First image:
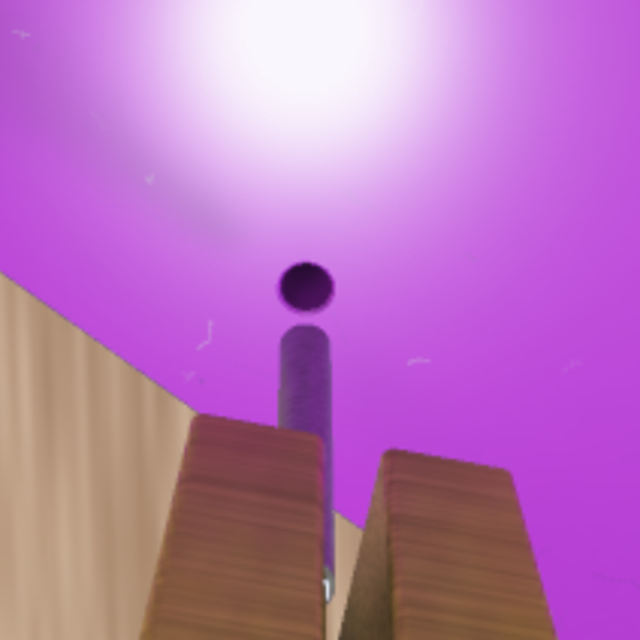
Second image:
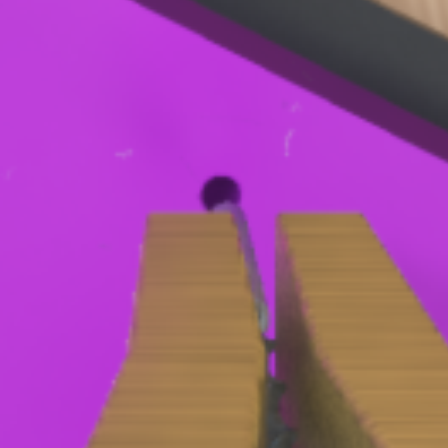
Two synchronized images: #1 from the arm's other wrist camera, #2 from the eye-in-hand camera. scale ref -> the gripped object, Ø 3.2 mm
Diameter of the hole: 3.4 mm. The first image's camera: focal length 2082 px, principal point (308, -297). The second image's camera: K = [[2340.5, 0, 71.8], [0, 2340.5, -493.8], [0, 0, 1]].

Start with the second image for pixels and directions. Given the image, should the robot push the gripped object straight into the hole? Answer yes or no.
Yes. It's lined up and straight, so guide it straight in.
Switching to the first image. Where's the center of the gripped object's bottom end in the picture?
(305, 344)
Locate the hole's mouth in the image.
(306, 288)
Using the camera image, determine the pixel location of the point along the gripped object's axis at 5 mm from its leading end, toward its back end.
(305, 387)
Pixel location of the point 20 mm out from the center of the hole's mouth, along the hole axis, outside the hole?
(306, 463)
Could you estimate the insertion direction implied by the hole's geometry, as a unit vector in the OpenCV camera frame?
[0.00, -0.22, 0.98]
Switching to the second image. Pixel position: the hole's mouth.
(221, 196)
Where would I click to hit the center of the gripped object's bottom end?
(227, 220)
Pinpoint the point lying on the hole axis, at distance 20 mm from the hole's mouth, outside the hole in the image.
(237, 272)
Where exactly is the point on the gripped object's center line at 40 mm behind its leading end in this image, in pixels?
(267, 404)
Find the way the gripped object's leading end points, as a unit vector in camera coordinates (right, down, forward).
[0.00, 0.00, 1.00]
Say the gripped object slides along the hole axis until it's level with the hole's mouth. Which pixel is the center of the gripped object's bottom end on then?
(222, 195)
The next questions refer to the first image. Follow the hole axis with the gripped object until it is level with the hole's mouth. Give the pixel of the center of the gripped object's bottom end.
(305, 289)
